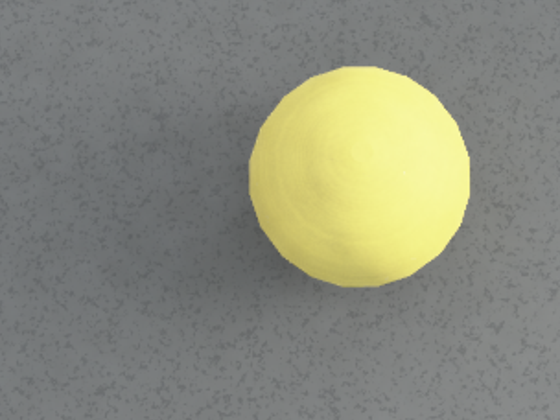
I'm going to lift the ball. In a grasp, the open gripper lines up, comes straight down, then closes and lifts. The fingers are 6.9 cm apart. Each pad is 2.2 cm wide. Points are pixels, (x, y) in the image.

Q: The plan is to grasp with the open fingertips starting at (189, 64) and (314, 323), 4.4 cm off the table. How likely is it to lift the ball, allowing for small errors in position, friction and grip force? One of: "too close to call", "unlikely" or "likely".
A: unlikely
